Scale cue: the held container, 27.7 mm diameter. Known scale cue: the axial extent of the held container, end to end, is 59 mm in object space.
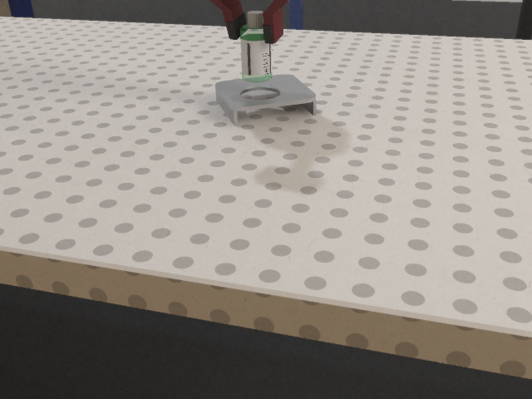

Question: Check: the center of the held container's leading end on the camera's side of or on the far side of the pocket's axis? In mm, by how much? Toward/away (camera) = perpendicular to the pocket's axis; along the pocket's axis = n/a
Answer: Unclear from this view: probably between 9 mm to the camera's side and 3 mm to the far side. A closer look or another angle would help.
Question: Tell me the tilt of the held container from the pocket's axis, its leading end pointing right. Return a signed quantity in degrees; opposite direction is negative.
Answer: 0
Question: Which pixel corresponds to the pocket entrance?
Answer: (260, 92)
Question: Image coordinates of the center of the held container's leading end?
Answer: (257, 78)
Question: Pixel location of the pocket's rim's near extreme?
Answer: (260, 99)
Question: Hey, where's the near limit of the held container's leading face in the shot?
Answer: (257, 82)
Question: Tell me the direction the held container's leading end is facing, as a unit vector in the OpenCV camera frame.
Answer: [0.02, 0.88, 0.48]
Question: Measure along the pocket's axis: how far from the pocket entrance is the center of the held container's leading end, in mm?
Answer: 13 mm
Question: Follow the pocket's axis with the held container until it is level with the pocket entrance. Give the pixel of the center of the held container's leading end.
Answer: (257, 92)
